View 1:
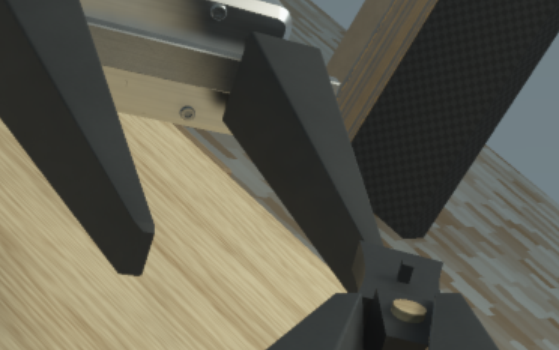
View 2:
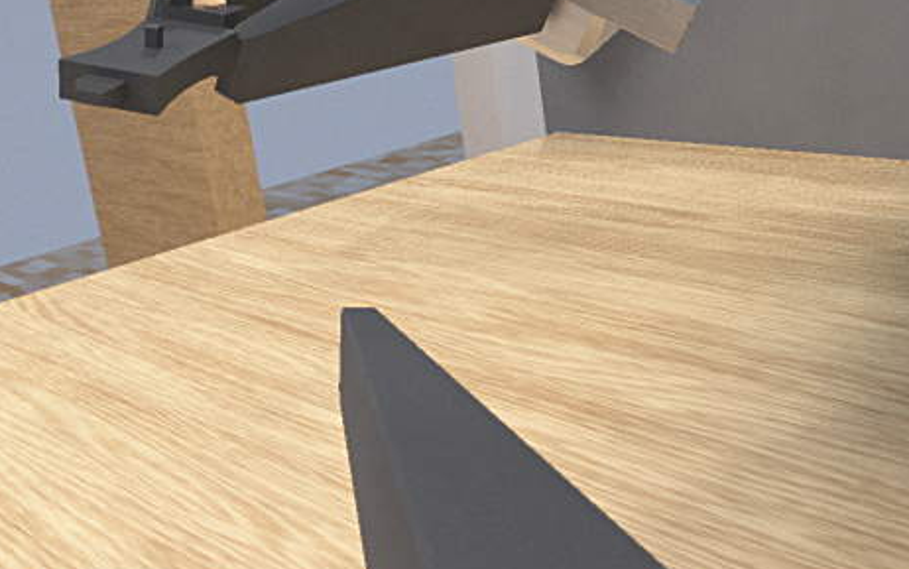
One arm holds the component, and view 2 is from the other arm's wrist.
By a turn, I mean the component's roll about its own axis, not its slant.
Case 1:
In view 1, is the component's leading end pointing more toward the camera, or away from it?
Away
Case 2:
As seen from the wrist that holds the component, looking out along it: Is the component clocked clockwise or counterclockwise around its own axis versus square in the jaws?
Clockwise
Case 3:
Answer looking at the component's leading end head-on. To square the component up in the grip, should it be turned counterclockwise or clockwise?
Clockwise
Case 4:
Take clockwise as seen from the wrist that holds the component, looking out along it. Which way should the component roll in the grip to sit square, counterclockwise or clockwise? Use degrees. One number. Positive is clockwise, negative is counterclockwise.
-17
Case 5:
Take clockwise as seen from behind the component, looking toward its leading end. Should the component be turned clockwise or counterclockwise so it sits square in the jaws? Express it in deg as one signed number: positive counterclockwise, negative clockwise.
17
